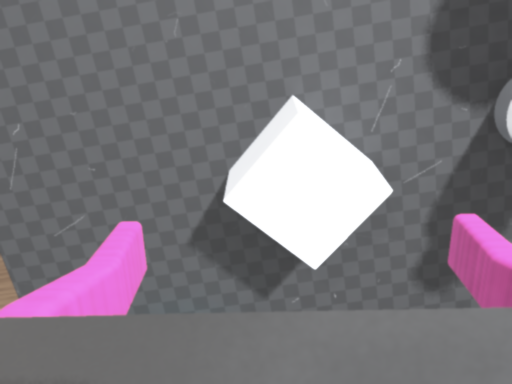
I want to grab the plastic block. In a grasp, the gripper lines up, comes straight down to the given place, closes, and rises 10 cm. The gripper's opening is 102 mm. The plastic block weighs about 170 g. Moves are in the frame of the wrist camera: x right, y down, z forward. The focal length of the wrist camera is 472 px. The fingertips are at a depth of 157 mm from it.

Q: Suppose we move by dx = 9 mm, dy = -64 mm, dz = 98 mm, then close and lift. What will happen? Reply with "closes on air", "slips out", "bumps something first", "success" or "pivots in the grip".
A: slips out

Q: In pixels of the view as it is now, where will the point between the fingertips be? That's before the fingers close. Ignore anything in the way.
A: (298, 105)

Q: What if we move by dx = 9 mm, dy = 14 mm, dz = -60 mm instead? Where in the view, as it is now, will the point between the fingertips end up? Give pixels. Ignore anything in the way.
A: (364, 344)

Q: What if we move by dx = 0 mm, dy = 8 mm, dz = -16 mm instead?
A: (300, 276)

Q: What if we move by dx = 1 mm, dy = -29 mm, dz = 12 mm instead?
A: (296, 158)

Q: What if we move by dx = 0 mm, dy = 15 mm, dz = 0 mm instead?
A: (296, 289)
